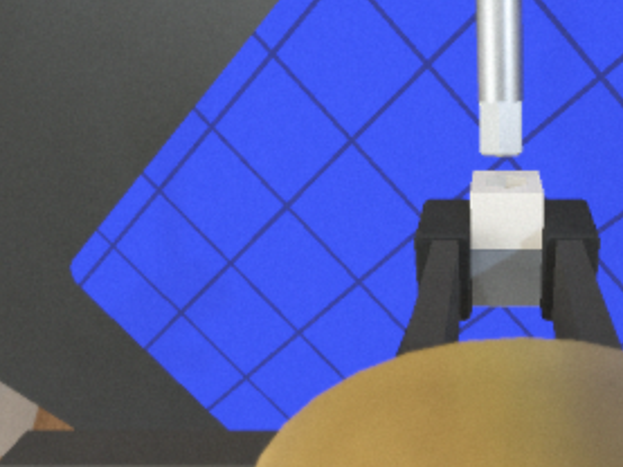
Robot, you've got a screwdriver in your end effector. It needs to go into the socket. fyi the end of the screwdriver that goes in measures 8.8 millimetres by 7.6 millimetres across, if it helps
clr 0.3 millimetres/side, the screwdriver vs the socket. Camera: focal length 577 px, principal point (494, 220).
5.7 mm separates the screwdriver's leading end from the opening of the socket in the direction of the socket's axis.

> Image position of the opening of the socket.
(506, 181)

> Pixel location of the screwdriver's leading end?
(501, 155)

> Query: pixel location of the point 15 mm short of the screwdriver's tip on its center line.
(500, 75)

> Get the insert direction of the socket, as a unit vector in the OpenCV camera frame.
[0.00, 0.94, 0.35]

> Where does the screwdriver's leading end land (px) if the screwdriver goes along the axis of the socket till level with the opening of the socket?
(501, 183)

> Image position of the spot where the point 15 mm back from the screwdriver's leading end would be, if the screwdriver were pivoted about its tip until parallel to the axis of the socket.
(502, 75)

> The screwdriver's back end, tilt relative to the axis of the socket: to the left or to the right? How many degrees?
1° left

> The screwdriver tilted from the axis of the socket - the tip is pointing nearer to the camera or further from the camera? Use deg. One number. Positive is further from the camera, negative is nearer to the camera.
-10

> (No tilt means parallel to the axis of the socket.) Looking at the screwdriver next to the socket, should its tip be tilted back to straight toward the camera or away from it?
Its tip should be tilted back away from the camera.

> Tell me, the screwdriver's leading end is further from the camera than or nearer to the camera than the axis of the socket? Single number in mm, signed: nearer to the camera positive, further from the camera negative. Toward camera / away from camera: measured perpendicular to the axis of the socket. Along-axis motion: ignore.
+1.7

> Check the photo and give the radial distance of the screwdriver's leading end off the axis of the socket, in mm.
1.9
